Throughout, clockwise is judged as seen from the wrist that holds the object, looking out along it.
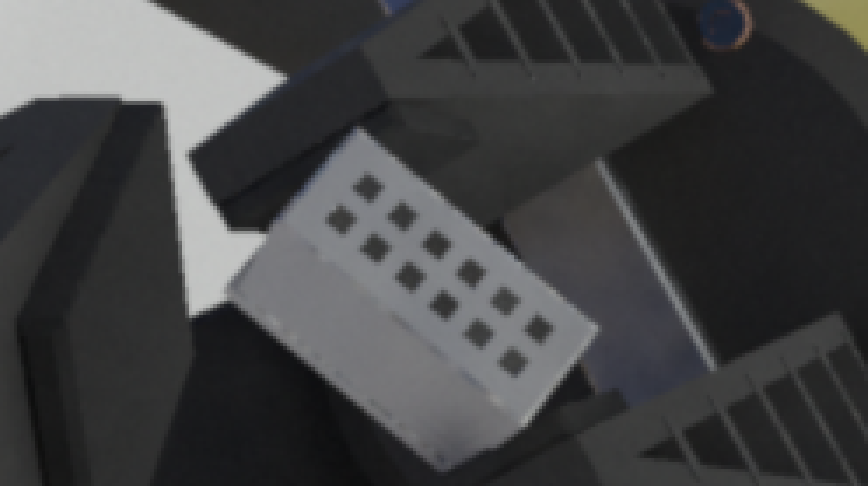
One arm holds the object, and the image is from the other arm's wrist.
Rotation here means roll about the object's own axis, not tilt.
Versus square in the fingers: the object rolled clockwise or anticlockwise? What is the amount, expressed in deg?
22.9° clockwise
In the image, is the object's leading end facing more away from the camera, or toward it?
toward
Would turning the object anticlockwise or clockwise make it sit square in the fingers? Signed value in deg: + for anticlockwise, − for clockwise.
+22.9
